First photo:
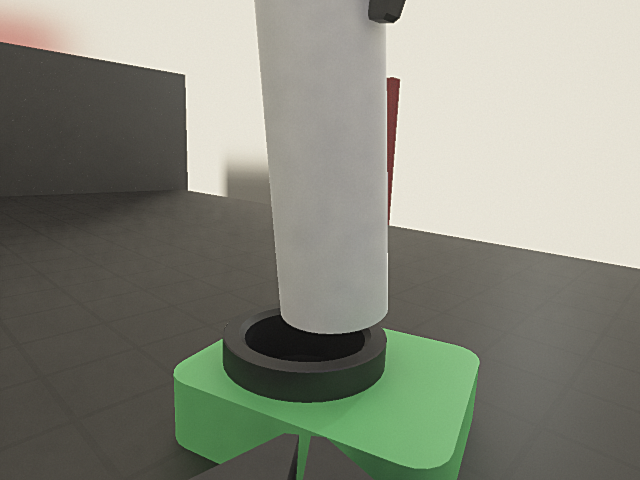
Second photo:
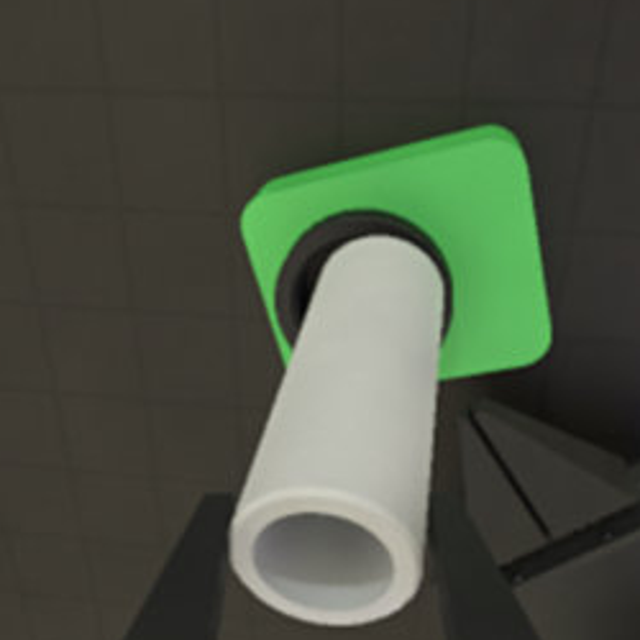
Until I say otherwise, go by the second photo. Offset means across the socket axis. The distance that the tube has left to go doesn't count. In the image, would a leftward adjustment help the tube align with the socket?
Yes
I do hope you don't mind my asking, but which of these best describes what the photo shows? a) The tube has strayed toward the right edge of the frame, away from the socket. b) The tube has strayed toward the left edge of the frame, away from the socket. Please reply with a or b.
a
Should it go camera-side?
No.
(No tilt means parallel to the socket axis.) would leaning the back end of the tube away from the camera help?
no
